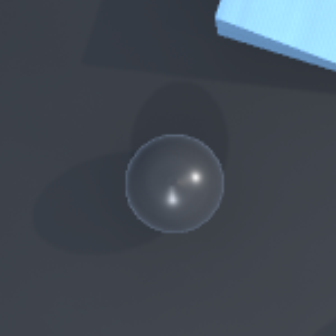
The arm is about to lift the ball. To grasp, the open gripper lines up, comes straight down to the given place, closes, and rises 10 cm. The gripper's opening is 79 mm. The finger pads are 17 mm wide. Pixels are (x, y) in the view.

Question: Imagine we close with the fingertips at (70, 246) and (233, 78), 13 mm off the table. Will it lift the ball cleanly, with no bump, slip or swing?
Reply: Yes.
